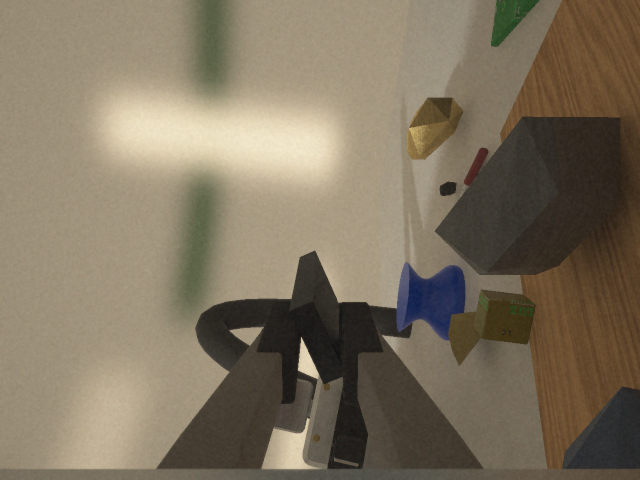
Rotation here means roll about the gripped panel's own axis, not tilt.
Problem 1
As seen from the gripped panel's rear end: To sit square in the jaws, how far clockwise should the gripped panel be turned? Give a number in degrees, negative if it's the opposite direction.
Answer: 24
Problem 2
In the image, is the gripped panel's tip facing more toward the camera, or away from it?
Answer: away
